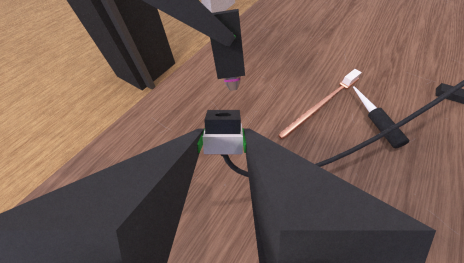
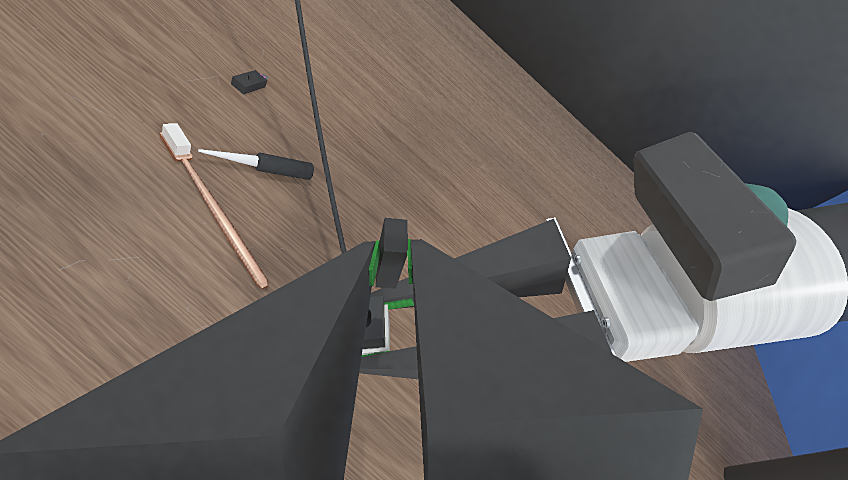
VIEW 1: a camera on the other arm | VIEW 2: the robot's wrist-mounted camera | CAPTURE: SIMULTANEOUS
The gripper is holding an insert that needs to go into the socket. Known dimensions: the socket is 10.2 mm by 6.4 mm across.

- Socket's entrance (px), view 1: (223, 114)
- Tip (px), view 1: (233, 89)
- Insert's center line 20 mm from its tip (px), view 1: (228, 52)
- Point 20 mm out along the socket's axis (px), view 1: (222, 82)
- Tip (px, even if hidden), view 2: (383, 281)
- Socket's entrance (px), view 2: (363, 317)
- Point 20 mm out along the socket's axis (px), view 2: (358, 294)
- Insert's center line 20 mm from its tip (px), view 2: (389, 259)
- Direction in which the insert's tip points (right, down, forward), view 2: [-0.21, 0.54, 0.82]
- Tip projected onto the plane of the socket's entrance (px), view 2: (386, 303)
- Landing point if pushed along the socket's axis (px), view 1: (233, 120)
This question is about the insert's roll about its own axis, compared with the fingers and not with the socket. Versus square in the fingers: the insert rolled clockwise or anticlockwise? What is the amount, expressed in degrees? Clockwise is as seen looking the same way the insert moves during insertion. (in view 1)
1 degree clockwise
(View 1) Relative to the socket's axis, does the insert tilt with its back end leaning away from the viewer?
No
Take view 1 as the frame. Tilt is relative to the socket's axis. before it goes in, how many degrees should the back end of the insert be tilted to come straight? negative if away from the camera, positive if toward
-11°
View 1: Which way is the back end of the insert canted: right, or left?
It's canted left.
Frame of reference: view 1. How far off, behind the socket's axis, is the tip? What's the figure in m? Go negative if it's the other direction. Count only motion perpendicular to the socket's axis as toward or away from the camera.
-0.0107
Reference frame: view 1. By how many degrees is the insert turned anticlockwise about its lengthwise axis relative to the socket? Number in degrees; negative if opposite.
-2
